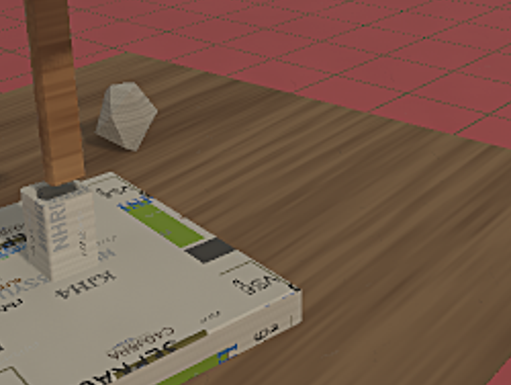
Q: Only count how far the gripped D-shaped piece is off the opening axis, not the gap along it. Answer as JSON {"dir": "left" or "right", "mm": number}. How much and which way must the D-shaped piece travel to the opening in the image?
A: {"dir": "left", "mm": 3}

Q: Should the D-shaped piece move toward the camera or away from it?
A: away

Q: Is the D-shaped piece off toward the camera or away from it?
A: toward

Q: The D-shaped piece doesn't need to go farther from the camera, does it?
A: Yes, it does.
